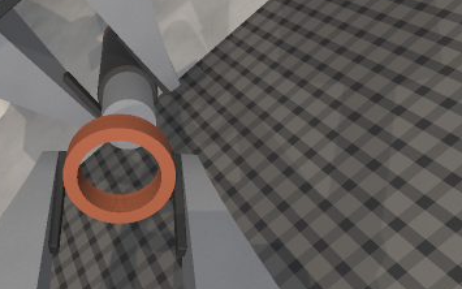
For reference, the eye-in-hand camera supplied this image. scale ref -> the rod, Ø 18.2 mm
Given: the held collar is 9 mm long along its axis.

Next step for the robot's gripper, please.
Move the held collar 3 mm right. Then guide it straight on.
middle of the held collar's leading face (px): [119, 161]
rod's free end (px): [128, 124]
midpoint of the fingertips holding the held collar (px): [119, 156]
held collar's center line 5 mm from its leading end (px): [119, 170]
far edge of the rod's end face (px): [128, 149]
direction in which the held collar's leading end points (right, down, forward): [0.00, -0.44, 0.90]
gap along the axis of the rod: 22 mm
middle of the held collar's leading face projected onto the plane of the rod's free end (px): [119, 127]
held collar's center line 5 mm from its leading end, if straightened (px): [119, 170]
